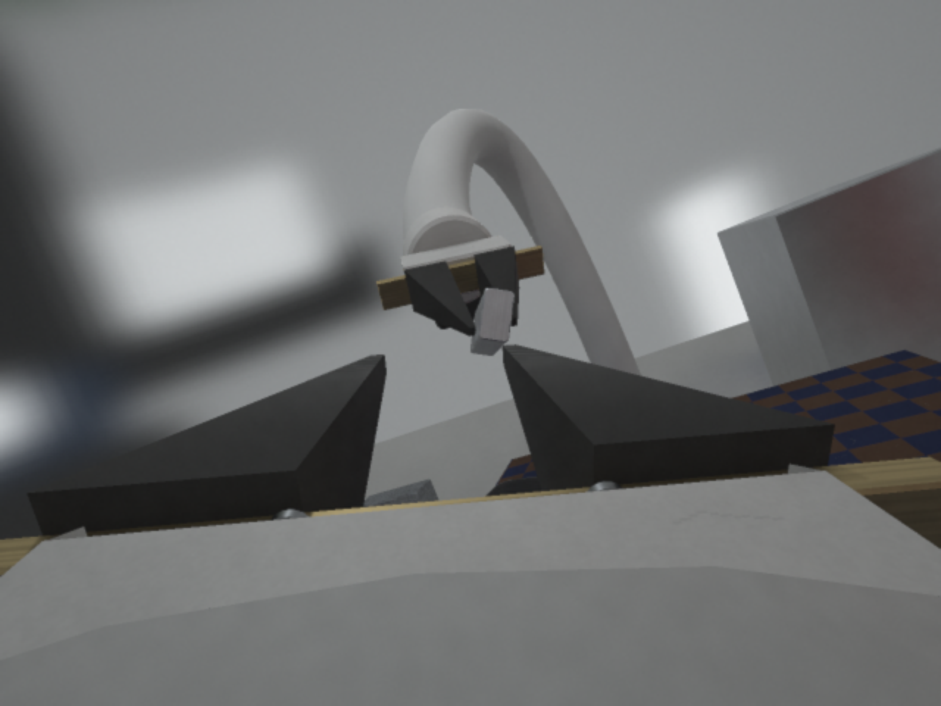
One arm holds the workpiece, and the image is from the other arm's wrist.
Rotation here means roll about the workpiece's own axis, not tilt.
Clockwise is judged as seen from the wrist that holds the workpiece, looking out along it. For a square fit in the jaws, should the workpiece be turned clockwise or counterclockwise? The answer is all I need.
clockwise
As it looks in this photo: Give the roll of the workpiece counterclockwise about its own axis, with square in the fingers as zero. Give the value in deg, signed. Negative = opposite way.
-22
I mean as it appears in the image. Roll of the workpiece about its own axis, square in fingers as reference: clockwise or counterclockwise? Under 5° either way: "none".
clockwise
